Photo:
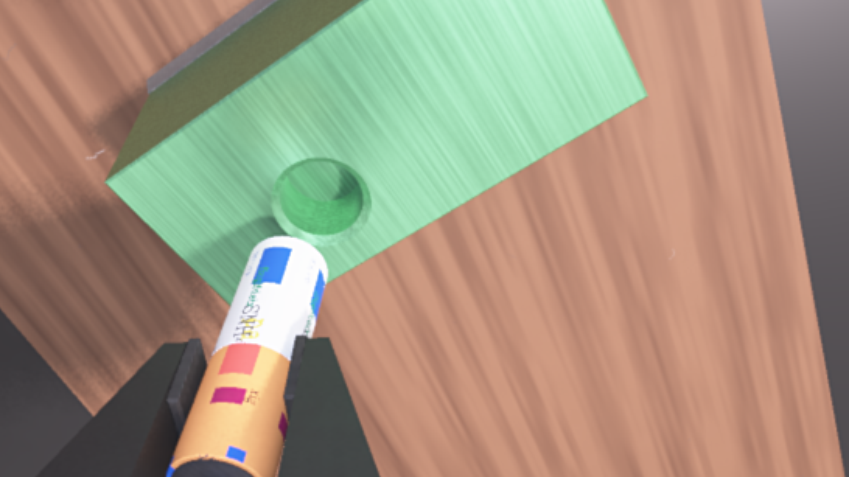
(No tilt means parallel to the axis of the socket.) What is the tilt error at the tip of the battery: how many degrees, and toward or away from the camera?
5° toward the camera
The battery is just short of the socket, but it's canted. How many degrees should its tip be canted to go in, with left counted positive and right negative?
+7°
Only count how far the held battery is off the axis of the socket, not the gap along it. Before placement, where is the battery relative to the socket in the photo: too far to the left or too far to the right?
It's too far to the left.
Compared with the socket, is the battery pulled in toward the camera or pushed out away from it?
Pushed out
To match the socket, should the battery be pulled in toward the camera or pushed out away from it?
Pulled in
